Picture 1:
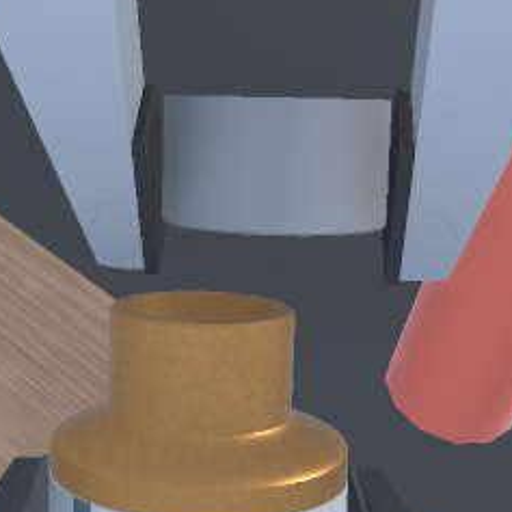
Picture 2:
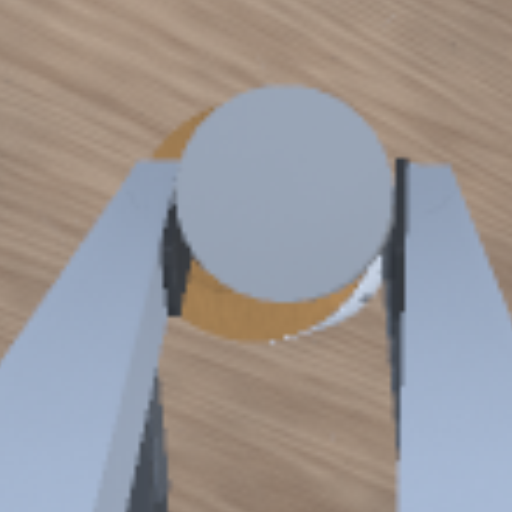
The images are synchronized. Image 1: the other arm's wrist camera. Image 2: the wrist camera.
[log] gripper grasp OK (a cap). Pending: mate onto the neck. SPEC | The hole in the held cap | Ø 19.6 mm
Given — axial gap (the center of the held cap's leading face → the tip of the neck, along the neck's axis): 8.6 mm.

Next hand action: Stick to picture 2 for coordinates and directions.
Move the cap 7 mm left and 1 mm down in the image. Then push it straight on.
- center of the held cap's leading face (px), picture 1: (272, 222)
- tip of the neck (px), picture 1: (201, 306)
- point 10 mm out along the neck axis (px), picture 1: (204, 207)
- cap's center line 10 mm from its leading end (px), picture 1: (275, 122)
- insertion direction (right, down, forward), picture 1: [-0.02, 0.99, 0.11]
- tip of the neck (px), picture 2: (242, 214)
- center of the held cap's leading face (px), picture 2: (294, 200)
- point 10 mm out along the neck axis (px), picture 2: (231, 210)
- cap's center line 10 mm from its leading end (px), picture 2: (286, 194)
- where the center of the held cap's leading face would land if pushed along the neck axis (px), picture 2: (300, 204)
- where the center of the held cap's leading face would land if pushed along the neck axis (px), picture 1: (269, 307)
